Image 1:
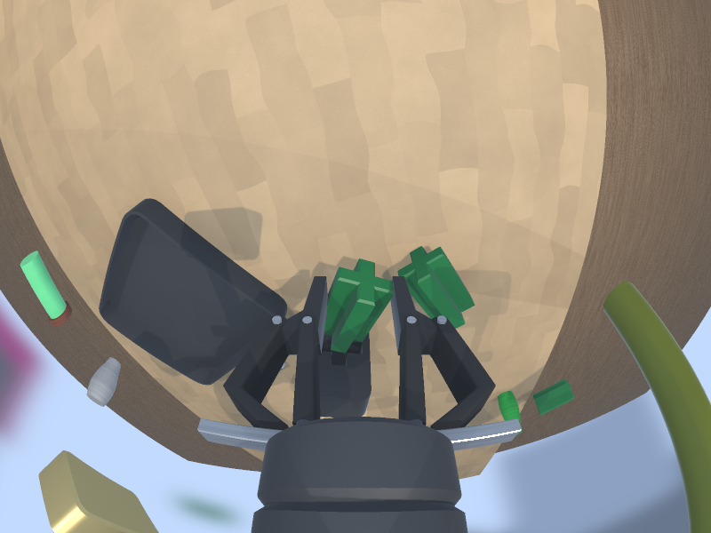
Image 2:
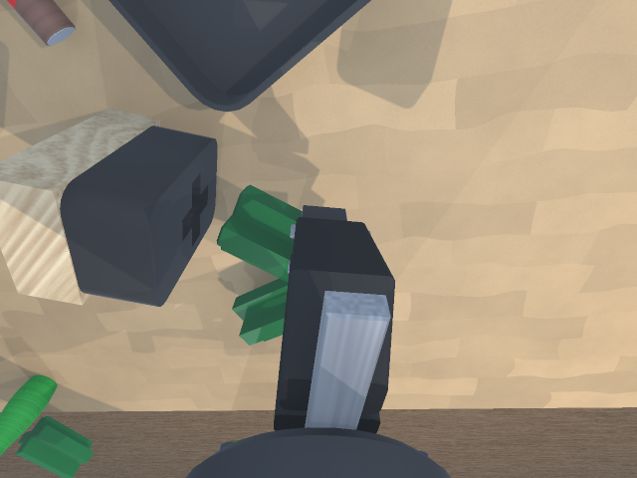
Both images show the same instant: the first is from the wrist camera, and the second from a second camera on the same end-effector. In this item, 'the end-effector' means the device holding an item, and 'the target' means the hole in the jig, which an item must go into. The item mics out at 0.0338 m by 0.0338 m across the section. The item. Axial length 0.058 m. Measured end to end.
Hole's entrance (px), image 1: (339, 346)
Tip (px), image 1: (339, 331)
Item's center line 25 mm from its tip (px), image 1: (349, 312)
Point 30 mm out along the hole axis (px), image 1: (341, 319)
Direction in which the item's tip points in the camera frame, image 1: [-0.32, 0.66, 0.68]
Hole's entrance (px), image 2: (196, 211)
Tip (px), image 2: (233, 216)
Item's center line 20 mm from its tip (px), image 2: (271, 236)
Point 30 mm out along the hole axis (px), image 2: (259, 223)
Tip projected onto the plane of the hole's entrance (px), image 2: (196, 209)
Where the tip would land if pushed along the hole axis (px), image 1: (338, 346)
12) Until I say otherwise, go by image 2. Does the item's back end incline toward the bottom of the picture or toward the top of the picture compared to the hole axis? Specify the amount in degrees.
16 degrees down
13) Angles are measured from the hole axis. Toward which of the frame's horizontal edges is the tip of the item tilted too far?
Toward the top edge
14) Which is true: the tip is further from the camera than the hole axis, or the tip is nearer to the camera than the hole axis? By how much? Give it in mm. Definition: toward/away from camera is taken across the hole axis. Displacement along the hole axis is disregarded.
0.8 mm nearer
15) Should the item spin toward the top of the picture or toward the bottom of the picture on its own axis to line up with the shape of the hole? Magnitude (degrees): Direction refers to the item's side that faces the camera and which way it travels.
1 degree down
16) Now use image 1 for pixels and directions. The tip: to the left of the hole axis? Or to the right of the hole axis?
Left
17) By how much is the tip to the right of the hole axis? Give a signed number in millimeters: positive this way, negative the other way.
-1.0
